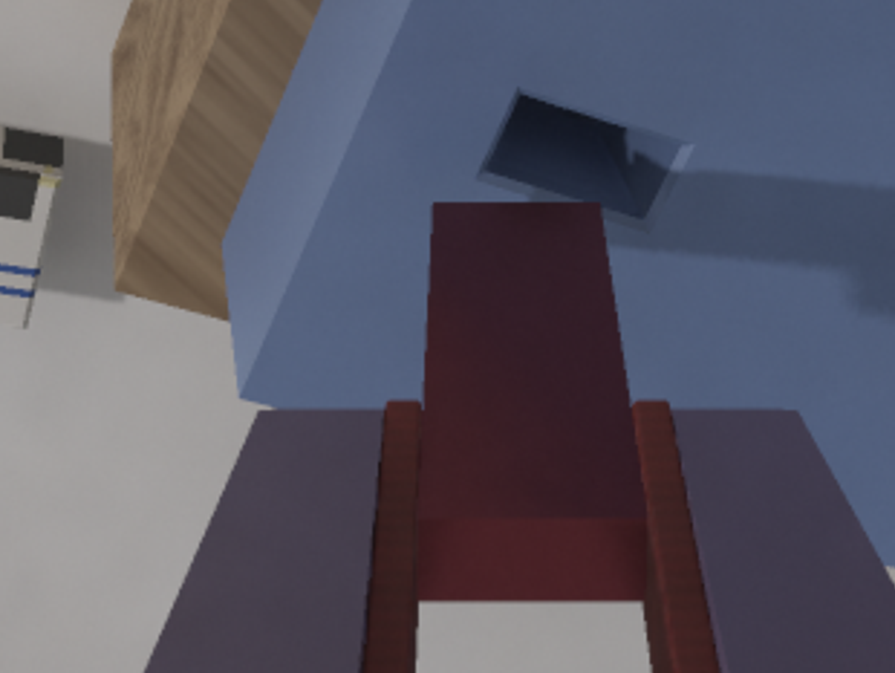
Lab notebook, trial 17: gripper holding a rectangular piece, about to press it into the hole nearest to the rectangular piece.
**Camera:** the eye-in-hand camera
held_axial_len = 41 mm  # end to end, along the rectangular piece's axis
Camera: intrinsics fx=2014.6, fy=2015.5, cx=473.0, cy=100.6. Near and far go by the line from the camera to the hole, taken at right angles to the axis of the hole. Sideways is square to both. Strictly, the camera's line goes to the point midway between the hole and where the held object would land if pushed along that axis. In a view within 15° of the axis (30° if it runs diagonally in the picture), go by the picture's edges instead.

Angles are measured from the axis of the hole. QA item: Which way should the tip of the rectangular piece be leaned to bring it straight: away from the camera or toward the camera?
The tip should be leaned 9° toward the camera.
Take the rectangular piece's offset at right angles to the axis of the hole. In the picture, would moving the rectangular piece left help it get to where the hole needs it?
No
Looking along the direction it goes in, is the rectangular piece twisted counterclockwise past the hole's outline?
Yes.
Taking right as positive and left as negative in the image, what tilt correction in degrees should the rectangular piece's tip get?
-7°
